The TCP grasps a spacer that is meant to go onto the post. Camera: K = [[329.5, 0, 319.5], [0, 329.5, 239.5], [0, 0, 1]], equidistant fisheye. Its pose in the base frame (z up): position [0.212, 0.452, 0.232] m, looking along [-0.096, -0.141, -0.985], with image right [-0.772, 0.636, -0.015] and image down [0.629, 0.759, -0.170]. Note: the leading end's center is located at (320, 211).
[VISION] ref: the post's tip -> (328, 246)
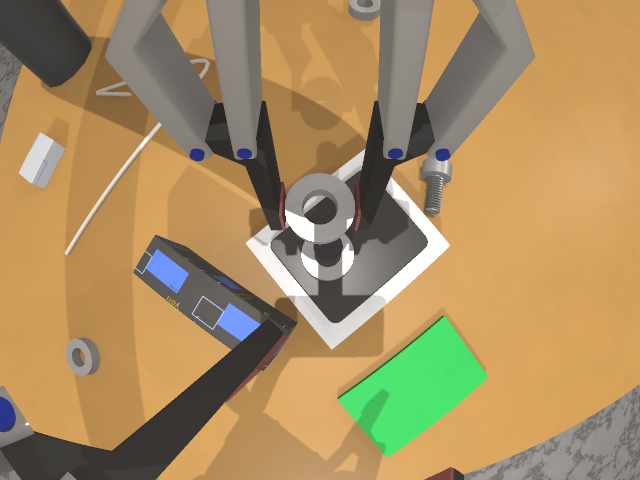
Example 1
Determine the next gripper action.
Swing the spacer's upper end 4 degrees toward the top of the picture, pivoting on its leading end. Shift the spacer 4.0 mm to the right and 14.9 mm toward the bottom of the picture. Then guide it straight on.

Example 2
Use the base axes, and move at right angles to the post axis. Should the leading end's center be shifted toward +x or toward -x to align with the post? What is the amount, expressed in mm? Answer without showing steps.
6.4 mm +x

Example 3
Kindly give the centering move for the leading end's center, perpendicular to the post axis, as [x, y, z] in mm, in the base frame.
[6.4, 14.0, 0.0]

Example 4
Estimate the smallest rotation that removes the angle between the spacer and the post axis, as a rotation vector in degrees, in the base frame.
[4, -2, 0]

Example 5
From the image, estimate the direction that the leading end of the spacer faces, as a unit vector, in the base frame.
[-0.03, -0.07, -1.00]

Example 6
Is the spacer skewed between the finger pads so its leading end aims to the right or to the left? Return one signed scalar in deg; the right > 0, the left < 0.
0

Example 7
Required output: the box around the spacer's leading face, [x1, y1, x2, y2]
[287, 180, 352, 244]

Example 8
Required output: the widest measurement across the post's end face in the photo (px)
29

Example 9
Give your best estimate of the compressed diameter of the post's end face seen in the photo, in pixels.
29

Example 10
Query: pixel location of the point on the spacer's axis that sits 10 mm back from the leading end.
(320, 207)

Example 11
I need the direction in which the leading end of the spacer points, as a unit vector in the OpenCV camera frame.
[0.00, 0.10, 1.00]

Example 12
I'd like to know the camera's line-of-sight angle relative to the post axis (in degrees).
9

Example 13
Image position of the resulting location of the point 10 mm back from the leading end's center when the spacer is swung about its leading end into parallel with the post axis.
(319, 206)

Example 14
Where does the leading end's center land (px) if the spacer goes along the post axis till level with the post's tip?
(320, 218)

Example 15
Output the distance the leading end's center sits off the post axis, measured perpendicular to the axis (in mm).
15.4
